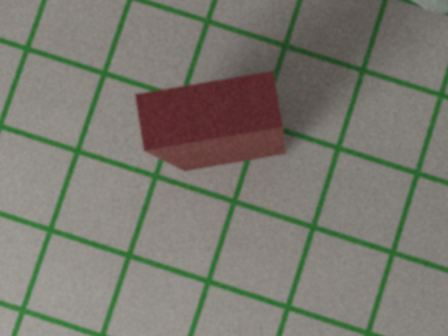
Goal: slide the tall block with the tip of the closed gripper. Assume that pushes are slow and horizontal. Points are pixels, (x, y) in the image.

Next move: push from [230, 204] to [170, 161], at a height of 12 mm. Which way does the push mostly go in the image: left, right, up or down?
left

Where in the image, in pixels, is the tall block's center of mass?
[222, 128]

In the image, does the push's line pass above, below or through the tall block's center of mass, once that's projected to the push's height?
Below it

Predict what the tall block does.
It slides, and turns clockwise by about 25° (seen from above).
